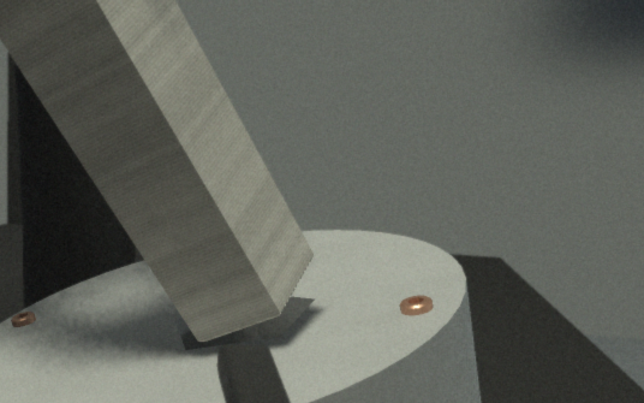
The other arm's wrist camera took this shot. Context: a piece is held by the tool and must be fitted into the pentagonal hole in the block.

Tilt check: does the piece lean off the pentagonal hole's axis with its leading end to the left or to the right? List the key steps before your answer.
Leading end at (249, 296)
50 mm back along its center line: (115, 73)
If it were straight, that would be at (193, 33)
The difference has a component of 83.2 px to the left
At about 5.78 px/mm, that's 83.2 / 5.78 = 14.4 mm
Its back end leans asin(14.4 / 50) = 17° that way, so its leading end points to the right
Final answer: right

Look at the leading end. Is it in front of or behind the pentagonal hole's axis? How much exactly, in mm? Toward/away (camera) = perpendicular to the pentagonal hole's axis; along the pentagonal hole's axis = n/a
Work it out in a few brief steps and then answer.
Leading end at (249, 296), pentagonal hole at (240, 318)
Gap along the axis ≈ 7.4 mm
Pushed straight in, it lands at (256, 330)
Its miss has a component of 15.1 px toward the viewer
Scale that way ≈ 1.72 px/mm
Offset = 15.1 / 1.72 = 8.8 mm
Final answer: in front, 8.8 mm

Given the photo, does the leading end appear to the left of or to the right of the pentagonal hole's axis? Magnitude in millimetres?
right, 2.7 mm

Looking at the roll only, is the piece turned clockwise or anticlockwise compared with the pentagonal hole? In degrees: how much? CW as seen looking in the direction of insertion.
clockwise, 5 deg

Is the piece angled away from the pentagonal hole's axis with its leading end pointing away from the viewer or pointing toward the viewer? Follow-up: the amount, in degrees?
away, 10 deg

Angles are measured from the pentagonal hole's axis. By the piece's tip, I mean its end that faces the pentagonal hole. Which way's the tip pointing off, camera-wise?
Away from the camera.
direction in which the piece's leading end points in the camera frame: [0.51, 0.73, 0.46]
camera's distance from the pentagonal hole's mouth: 19.4 cm
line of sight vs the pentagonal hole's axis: 70 deg
